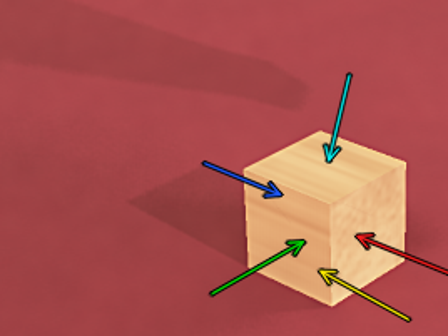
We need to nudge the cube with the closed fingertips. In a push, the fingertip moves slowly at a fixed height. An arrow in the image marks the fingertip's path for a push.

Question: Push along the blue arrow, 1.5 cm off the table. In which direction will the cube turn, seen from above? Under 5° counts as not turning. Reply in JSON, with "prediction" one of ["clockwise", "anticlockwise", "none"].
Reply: {"prediction": "anticlockwise"}
